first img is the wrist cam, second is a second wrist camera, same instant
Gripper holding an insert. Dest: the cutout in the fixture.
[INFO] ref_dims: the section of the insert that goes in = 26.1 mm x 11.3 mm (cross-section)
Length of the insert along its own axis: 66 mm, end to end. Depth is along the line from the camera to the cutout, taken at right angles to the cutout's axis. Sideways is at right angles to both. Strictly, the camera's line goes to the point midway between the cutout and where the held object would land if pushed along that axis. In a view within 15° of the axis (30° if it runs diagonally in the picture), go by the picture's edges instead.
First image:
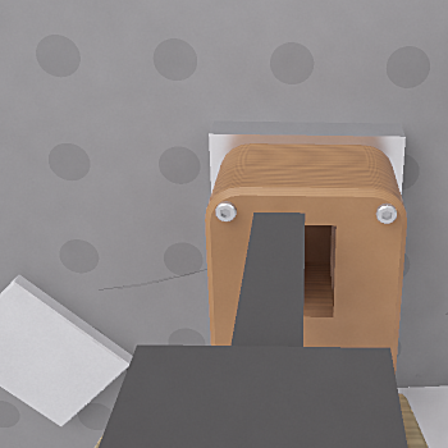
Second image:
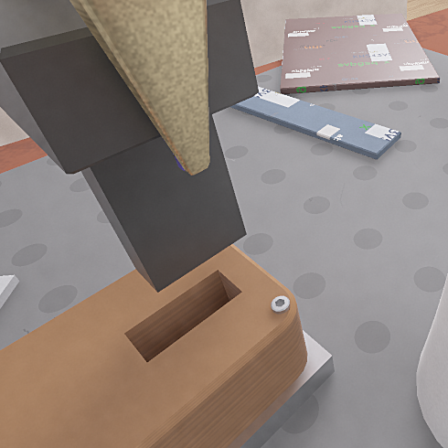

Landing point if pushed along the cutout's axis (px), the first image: [281, 238]
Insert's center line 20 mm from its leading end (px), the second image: [171, 197]
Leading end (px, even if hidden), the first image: [279, 261]
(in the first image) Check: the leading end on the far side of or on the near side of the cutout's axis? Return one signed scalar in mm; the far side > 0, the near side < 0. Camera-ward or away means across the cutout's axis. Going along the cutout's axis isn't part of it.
-9.5
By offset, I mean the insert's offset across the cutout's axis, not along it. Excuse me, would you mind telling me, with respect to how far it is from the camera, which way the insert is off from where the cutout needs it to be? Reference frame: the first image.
Too near the camera
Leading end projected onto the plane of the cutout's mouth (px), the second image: [203, 275]
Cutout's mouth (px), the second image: [185, 311]
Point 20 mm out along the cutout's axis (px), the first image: [310, 329]
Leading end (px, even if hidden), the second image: [194, 252]
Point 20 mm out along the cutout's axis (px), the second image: [160, 261]
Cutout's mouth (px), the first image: [310, 272]
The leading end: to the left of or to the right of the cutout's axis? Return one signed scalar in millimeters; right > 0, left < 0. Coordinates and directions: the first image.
-7.5
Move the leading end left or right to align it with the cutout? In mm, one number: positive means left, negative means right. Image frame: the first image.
-7.5
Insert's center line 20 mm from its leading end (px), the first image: [274, 322]
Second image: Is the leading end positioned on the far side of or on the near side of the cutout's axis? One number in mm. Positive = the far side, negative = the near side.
9.4
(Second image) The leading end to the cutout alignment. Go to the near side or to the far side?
Near side
